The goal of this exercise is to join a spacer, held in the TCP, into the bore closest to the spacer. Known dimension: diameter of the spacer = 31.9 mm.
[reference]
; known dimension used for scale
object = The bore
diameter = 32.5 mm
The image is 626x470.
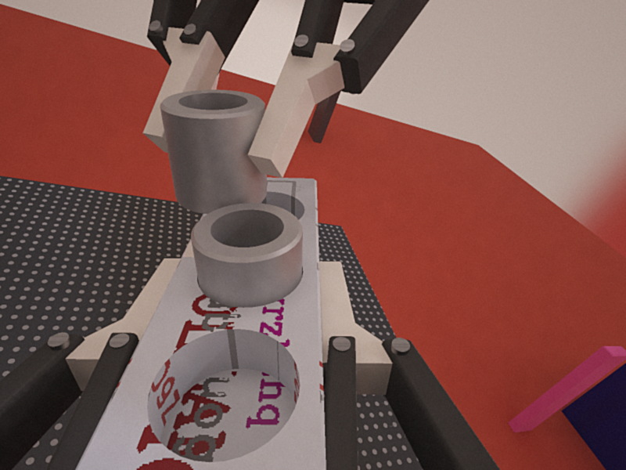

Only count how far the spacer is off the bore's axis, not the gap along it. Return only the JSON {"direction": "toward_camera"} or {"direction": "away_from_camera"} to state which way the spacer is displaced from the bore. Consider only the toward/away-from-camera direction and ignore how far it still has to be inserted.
{"direction": "toward_camera"}

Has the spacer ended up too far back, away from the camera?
No

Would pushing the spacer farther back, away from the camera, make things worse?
No

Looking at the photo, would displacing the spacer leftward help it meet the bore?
No

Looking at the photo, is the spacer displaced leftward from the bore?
Yes
